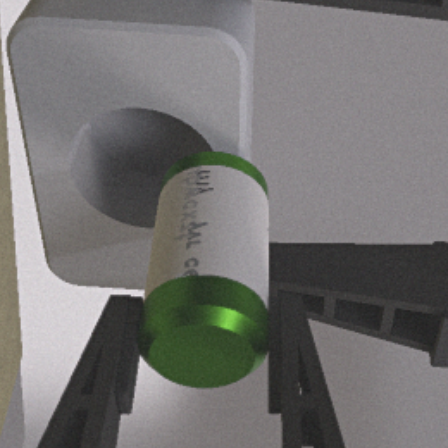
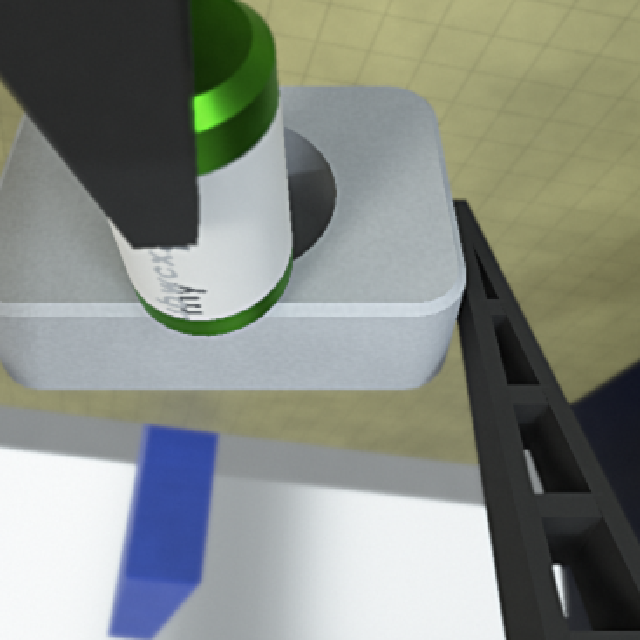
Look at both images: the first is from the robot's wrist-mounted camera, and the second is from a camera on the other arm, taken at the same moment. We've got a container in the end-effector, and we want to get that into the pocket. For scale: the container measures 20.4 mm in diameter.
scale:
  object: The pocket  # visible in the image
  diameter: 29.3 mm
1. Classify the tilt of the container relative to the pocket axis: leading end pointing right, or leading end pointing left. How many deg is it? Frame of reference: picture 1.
3.7° left

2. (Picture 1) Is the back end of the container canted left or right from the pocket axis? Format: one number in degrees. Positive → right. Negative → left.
3.7

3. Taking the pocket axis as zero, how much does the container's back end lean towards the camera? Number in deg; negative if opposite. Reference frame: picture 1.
-1.9
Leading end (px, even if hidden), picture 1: (215, 185)
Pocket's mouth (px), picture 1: (144, 171)
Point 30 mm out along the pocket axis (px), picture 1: (111, 284)
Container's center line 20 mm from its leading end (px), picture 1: (209, 262)
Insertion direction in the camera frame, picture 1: [0.05, -0.61, 0.79]
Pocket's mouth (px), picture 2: (233, 190)
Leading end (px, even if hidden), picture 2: (214, 269)
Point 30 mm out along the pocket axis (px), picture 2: (220, 24)
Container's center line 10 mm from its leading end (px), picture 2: (204, 224)
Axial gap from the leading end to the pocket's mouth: 1.0 mm
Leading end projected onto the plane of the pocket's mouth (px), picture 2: (215, 273)
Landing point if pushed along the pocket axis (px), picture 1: (215, 182)

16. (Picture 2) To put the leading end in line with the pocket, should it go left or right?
Right

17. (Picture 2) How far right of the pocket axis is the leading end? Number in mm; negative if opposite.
-3.5
